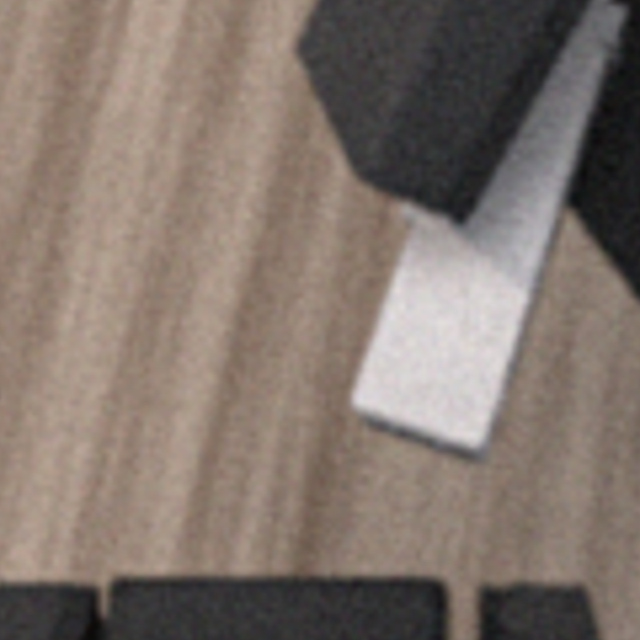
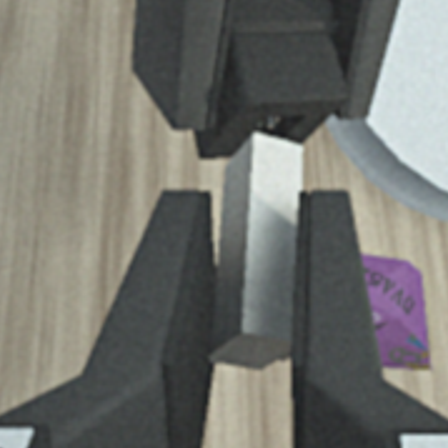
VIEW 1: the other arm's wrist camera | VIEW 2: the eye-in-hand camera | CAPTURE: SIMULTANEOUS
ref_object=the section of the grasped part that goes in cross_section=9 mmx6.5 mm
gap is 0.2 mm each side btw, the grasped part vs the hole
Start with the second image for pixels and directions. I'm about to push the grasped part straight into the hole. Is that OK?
No. Swing the grasped part's rear end 15° right and 12° farther from the camera, pivoting on its tip. Roll it 3° counterclockwise, as seen from its rear end. Shift the grasped part 2 mm right and 11 mm farther from the camera. Then slide it straight in.

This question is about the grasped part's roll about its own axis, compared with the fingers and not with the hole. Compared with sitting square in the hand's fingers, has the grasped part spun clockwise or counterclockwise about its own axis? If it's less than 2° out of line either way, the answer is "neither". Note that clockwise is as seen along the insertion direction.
clockwise
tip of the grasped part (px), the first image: (419, 439)
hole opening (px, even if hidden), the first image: (291, 584)
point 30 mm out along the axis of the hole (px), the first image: (306, 56)
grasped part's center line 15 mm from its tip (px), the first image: (511, 161)
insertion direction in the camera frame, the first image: [-0.01, 0.94, -0.34]
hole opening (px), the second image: (272, 130)
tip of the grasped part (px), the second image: (263, 154)
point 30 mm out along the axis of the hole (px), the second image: (330, 361)
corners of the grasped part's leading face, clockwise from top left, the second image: (254, 131), (302, 144), (270, 175), (225, 163)
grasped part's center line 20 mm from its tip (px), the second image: (253, 321)
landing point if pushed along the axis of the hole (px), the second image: (251, 106)
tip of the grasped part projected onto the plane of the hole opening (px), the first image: (419, 577)

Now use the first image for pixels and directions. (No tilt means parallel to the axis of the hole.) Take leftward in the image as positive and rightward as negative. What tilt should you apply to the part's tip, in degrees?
-18°
